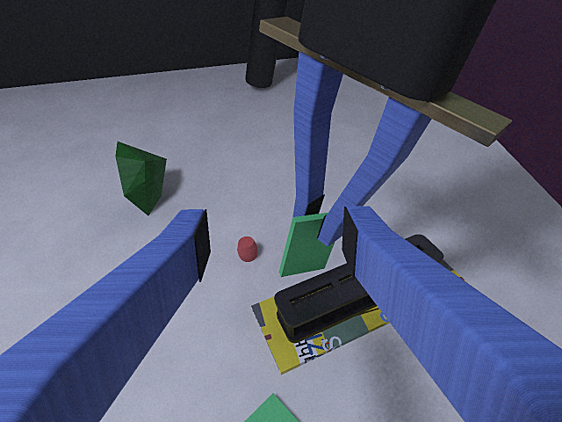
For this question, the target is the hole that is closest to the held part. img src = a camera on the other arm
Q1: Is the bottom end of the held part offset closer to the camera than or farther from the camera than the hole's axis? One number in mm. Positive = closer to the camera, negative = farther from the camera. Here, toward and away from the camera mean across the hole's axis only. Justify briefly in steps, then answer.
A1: Tip at (301, 270), hole at (312, 293)
Gap along the axis ≈ 25.4 mm
Pushed straight in, it lands at (303, 290)
Its miss has a component of 3.4 px farther from the camera
Scale that way ≈ 1.05 px/mm
Offset = 3.4 / 1.05 = 3.2 mm
Final answer: -3.2
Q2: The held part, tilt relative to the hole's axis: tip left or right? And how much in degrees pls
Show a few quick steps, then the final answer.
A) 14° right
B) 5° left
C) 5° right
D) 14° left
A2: Tip at (301, 270)
50 mm back along its center line: (316, 224)
If it were straight, that would be at (298, 222)
The difference has a component of 18.0 px right
At about 1.51 px/mm, that's 18.0 / 1.51 = 11.9 mm
Its tail end leans asin(11.9 / 50) = 14° that way, so its tip points left
Final answer: D
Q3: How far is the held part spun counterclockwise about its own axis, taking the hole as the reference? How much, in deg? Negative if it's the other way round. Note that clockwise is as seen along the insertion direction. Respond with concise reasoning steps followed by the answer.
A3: Across its tip, its midline runs from (279, 274) to (323, 266)
Matched to the hole, that would run from (280, 276) to (322, 265)
So it's rolled about 4° clockwise
Final answer: -4
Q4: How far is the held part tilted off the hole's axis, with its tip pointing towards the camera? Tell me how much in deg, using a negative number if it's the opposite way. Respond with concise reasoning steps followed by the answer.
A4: Tip at (301, 270)
50 mm back along its center line: (316, 224)
If it were straight, that would be at (298, 222)
The difference has a component of 0.7 px closer to the camera
At about 1.05 px/mm, that's 0.7 / 1.05 = 0.7 mm
Its tail end leans asin(0.7 / 50) = 1° that way, so its tip points farther from the camera
Final answer: -1
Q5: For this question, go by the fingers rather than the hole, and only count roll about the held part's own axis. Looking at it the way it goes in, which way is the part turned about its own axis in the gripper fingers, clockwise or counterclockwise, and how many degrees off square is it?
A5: 26° clockwise
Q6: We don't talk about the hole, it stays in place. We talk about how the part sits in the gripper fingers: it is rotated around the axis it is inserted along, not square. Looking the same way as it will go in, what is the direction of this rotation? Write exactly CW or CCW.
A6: CW
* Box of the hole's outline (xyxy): [289, 282, 334, 305]
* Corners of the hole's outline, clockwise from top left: (289, 299), (331, 282), (334, 287), (292, 305)
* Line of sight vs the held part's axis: 40°
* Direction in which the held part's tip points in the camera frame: [-0.16, 0.72, 0.67]
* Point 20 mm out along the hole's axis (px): (311, 277)
